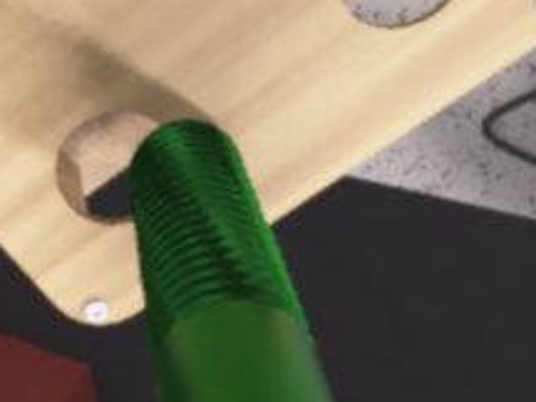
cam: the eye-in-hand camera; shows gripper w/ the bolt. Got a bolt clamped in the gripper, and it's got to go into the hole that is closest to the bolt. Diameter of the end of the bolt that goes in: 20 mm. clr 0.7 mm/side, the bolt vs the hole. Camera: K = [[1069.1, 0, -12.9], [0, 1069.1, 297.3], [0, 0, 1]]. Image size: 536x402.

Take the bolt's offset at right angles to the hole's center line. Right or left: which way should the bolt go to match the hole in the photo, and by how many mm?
Left, 11.0 mm
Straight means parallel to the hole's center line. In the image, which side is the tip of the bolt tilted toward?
Right
